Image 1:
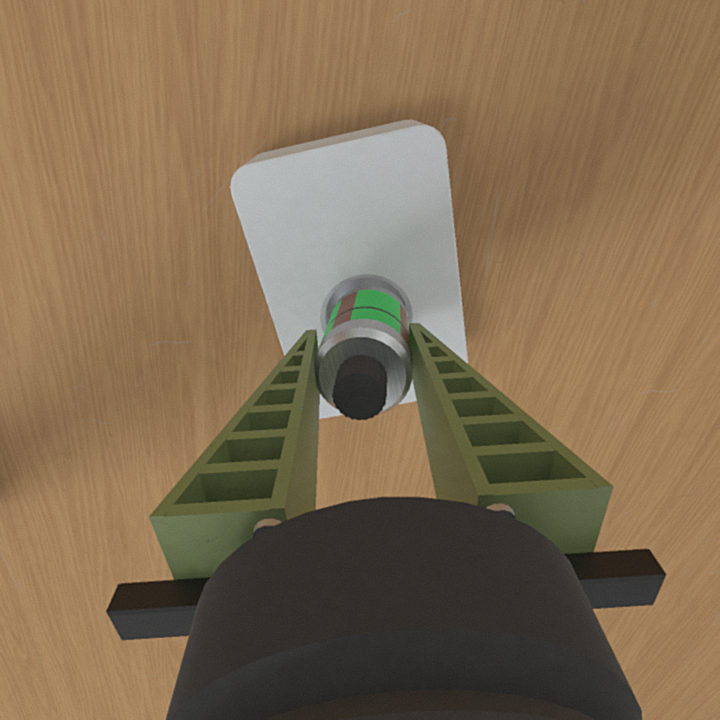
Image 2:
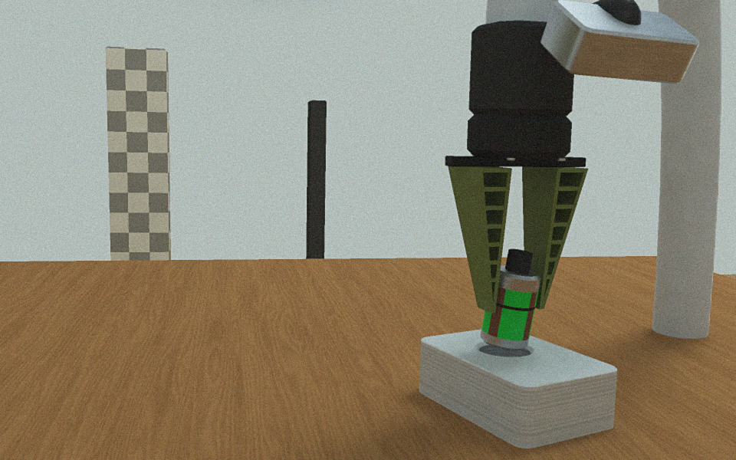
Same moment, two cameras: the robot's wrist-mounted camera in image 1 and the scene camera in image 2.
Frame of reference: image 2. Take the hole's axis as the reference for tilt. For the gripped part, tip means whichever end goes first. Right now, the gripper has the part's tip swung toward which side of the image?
Left
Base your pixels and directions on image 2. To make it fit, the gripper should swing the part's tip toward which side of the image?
Right
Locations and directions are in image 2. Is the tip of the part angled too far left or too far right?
Too far left
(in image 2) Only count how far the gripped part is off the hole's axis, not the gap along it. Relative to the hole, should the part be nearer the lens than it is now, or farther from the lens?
Farther
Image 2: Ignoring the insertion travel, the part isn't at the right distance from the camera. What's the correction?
Move it farther from the camera.
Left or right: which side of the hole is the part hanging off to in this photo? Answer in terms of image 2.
left
